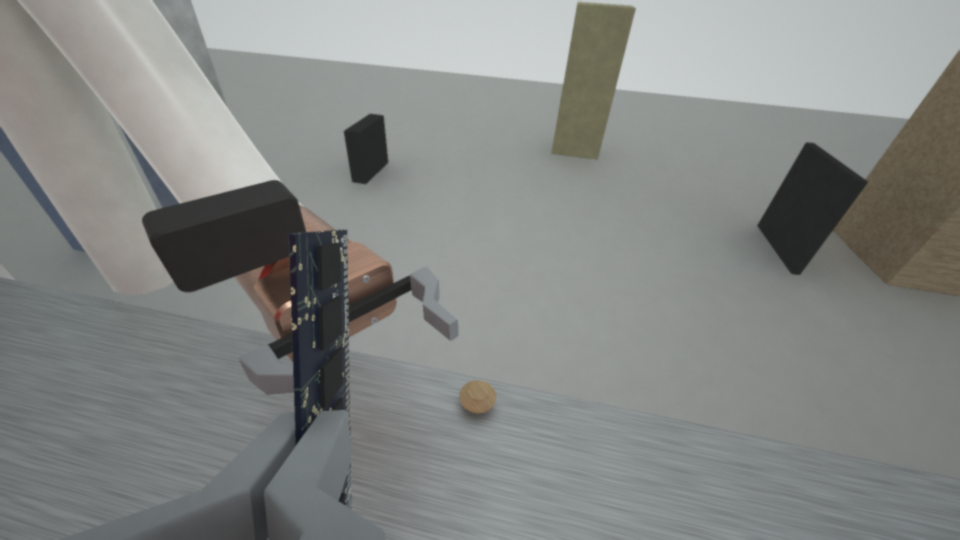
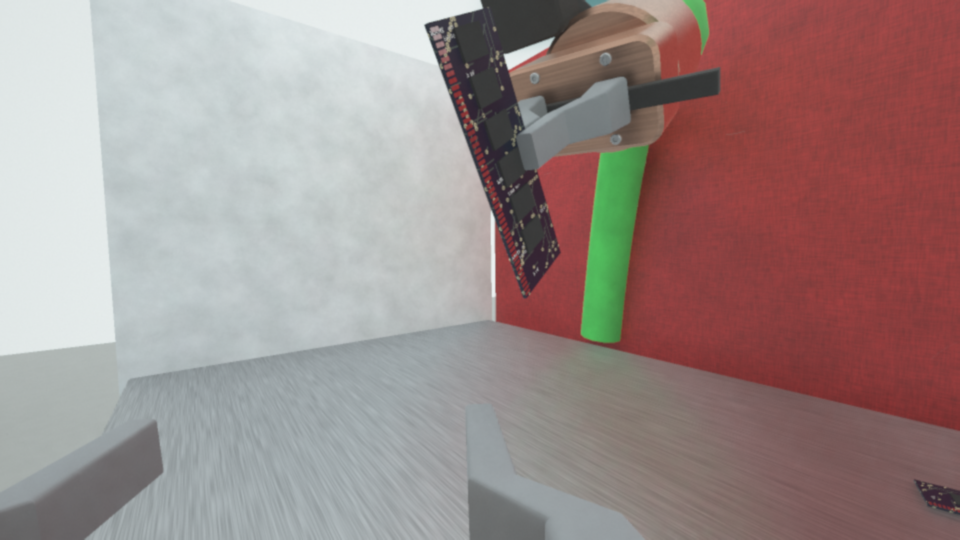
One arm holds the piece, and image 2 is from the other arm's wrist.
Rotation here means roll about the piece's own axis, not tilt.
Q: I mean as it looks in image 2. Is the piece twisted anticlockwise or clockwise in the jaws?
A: anticlockwise
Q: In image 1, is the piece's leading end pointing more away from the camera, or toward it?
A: away
